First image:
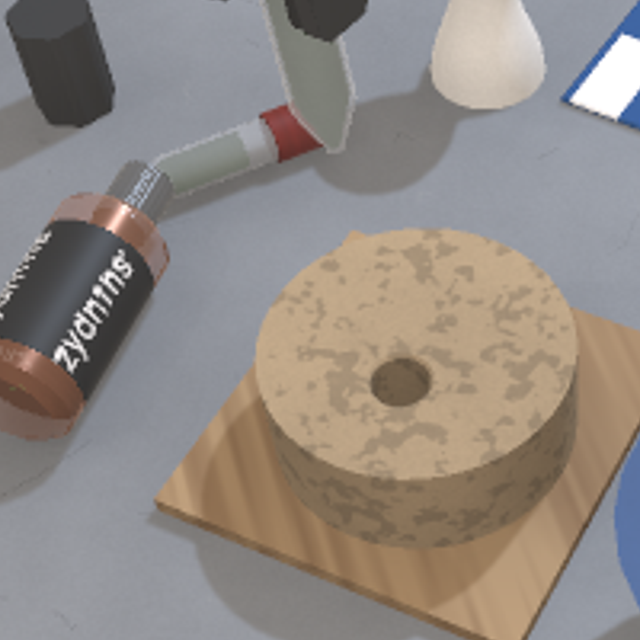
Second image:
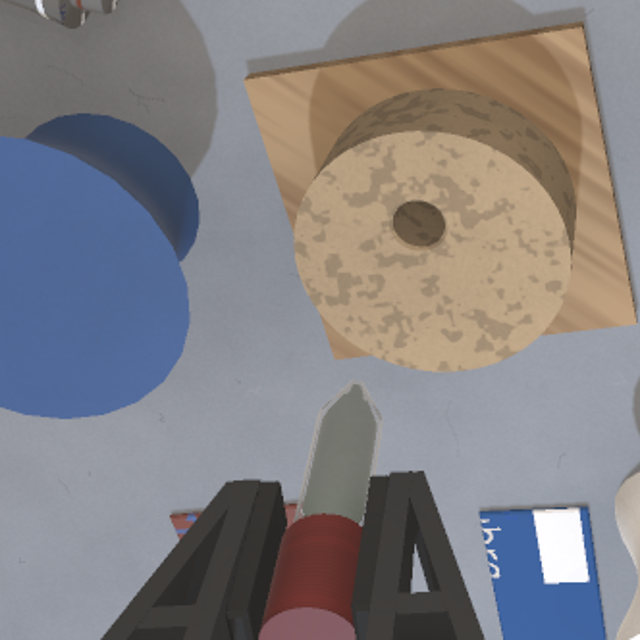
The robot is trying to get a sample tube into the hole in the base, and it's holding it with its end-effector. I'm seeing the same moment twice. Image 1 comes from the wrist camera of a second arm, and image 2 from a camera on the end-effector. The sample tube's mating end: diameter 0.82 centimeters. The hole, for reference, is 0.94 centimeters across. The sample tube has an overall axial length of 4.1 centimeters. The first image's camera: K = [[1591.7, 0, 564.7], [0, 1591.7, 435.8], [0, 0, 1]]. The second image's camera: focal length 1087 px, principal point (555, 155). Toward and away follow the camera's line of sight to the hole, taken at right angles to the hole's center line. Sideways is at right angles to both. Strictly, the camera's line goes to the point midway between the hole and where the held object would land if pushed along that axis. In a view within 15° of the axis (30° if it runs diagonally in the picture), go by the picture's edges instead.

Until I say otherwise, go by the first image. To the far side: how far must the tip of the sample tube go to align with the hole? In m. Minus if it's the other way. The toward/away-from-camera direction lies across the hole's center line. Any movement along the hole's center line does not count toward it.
+0.002
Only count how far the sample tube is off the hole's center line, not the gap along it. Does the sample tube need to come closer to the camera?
No.
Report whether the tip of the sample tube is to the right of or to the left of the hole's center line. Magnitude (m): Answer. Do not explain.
Left, 0.004 m
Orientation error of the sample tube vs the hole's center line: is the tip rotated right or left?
Right
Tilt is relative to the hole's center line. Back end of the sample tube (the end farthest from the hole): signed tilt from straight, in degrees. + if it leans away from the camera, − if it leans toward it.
5°
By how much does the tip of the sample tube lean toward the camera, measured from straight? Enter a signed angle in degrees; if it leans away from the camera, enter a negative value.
5°
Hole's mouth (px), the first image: (400, 380)
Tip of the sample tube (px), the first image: (335, 148)
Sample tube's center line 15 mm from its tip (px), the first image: (309, 50)
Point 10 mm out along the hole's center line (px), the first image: (394, 338)
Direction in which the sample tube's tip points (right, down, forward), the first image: [0.09, 0.64, 0.76]
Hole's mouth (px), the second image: (418, 225)
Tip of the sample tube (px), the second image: (356, 385)
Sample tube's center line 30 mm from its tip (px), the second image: (324, 560)
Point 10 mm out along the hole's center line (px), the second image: (407, 254)
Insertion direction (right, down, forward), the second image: [0.06, -0.43, 0.90]
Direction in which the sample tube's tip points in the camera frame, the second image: [-0.05, -0.44, 0.90]
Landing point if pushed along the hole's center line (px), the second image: (423, 204)
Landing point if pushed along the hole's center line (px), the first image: (376, 394)
